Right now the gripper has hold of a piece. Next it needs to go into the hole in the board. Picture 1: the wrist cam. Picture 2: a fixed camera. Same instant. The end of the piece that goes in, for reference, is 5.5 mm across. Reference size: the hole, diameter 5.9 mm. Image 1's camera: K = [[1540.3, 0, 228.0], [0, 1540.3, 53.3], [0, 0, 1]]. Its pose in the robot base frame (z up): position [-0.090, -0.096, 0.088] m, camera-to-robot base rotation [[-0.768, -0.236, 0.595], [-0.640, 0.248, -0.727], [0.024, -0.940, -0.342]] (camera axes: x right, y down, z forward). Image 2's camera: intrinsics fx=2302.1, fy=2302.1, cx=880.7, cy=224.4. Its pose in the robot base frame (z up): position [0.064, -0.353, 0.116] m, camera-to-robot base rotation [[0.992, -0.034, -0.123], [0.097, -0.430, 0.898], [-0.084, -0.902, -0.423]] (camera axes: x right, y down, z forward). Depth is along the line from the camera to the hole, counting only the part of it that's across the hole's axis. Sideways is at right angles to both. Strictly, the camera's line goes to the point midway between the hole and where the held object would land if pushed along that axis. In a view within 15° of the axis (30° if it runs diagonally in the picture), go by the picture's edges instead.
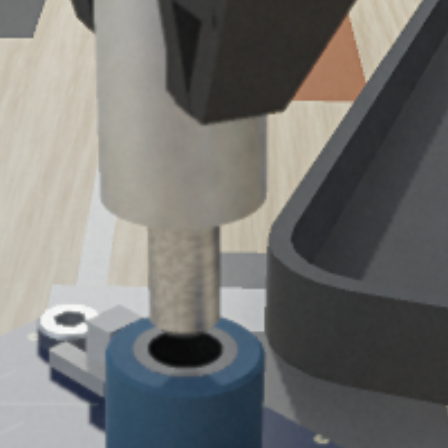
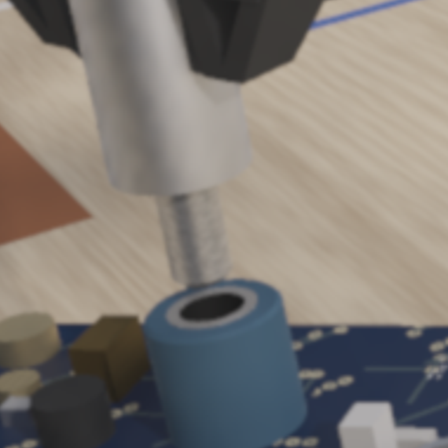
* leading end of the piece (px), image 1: [185, 324]
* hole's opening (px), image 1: [185, 349]
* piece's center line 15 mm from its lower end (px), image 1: [183, 143]
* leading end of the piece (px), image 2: [203, 278]
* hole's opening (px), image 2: [212, 307]
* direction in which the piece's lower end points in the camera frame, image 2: [0.06, 0.91, 0.42]
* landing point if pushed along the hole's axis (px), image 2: [209, 304]
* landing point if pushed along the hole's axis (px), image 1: [184, 354]
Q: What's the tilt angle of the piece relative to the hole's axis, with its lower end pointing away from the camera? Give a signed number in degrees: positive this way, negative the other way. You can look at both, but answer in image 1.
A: -0.8
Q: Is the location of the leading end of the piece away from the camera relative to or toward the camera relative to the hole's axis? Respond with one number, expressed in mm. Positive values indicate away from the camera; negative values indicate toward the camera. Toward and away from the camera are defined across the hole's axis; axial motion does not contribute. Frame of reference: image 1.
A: -1
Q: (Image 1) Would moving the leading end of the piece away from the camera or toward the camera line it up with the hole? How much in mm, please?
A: away, 1 mm
